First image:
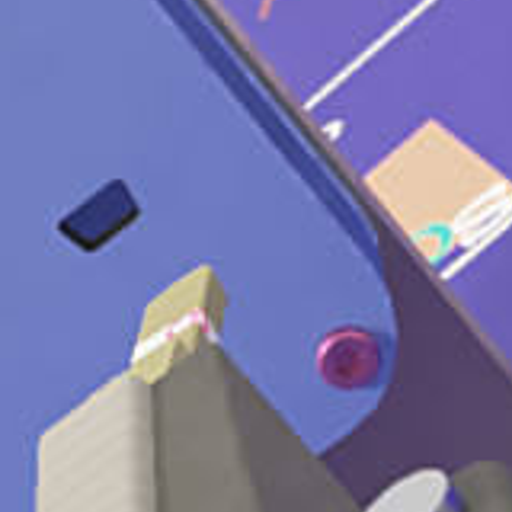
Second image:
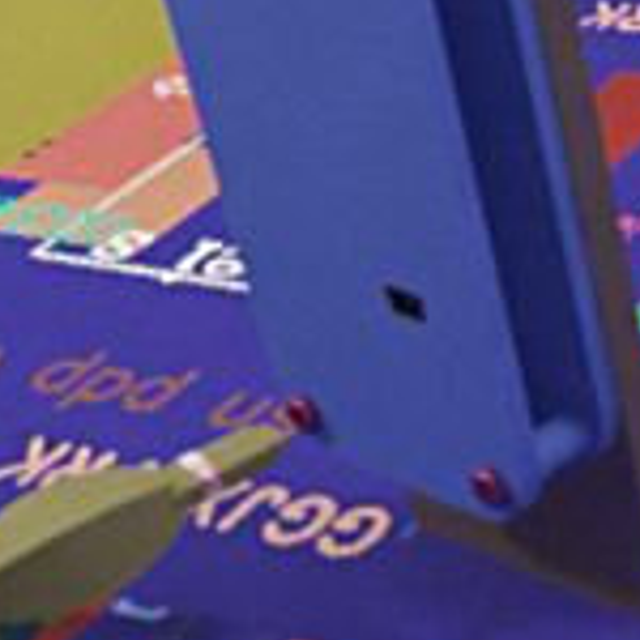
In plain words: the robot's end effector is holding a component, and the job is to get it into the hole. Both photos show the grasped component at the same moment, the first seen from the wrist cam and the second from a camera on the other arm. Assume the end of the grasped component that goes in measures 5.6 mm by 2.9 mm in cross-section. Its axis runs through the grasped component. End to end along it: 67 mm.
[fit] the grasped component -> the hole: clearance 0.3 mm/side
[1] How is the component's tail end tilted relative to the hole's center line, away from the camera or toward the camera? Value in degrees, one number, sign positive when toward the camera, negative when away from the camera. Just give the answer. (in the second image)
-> -10
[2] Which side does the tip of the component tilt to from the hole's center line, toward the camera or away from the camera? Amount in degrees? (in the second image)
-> toward, 10°
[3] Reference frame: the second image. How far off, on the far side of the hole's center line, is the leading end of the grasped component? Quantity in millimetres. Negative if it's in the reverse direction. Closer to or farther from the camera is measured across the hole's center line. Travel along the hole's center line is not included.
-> -6.7
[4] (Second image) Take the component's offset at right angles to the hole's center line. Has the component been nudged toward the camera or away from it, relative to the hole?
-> Toward it
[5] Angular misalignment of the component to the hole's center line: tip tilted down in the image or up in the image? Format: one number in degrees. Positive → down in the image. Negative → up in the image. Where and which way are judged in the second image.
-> +6
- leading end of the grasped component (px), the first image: [194, 282]
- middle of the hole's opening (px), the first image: [101, 218]
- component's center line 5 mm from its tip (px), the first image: [185, 320]
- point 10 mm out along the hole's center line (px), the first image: [101, 268]
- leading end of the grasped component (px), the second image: [280, 437]
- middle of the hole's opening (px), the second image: [406, 305]
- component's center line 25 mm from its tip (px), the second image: [52, 552]
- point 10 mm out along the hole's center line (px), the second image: [337, 348]
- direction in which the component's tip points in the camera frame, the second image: [0.78, -0.41, 0.48]
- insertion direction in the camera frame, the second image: [0.65, -0.45, 0.61]
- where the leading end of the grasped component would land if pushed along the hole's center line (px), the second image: [457, 323]
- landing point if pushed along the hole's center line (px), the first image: [185, 155]
